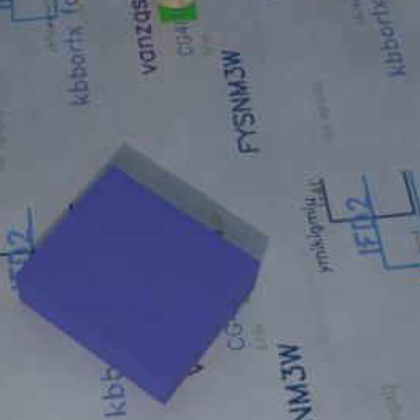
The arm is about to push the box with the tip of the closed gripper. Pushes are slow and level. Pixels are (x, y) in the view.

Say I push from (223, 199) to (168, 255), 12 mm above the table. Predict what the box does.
It slides along with almost no turn.
